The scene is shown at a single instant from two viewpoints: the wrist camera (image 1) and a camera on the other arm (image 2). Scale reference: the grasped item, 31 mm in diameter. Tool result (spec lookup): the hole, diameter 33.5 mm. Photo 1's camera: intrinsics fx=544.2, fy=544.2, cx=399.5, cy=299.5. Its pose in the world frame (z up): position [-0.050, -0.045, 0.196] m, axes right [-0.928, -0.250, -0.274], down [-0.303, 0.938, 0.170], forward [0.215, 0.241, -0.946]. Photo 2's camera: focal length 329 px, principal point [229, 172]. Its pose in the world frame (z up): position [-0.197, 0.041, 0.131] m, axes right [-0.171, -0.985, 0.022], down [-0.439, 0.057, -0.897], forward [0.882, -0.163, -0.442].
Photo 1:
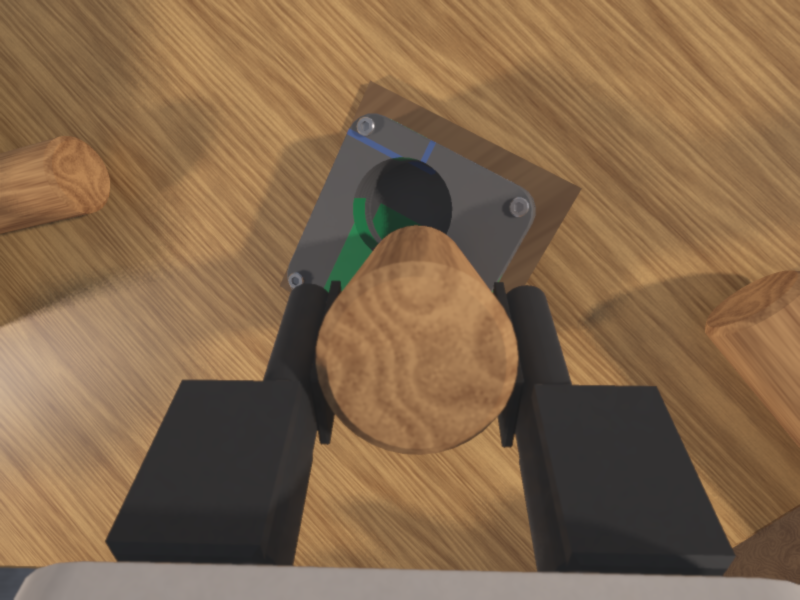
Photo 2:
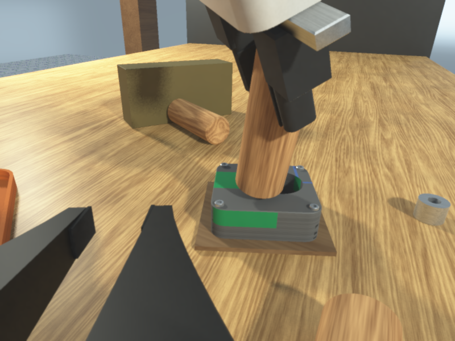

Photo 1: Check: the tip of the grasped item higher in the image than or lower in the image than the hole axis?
lower
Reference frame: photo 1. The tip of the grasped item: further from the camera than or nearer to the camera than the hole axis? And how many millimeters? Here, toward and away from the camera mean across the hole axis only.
nearer, 1.3 mm
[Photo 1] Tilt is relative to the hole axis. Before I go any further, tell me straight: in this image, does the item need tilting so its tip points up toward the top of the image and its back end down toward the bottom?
No
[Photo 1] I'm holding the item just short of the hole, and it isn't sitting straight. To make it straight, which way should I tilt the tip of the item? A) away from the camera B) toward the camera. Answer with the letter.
B
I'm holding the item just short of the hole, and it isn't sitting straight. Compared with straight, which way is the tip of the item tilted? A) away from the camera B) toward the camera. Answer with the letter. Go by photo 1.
A
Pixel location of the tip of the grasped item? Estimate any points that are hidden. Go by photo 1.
[417, 274]
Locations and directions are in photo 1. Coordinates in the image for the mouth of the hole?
[401, 210]
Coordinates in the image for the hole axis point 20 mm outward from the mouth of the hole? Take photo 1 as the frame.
[382, 211]
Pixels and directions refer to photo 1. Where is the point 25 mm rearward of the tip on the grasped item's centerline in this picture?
[416, 288]
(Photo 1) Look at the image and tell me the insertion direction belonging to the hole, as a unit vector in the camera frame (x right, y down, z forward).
[0.27, -0.17, 0.95]
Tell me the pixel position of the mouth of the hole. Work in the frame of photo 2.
[278, 181]
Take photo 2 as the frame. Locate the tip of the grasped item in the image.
[258, 183]
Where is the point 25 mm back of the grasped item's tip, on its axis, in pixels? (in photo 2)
[265, 152]
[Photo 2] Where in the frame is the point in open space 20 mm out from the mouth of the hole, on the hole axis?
[281, 155]
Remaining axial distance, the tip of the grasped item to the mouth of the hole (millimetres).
5.9 mm
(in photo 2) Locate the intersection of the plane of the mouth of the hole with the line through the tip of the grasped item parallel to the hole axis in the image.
[258, 191]
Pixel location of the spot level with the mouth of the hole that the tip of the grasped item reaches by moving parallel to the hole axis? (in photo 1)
[421, 272]
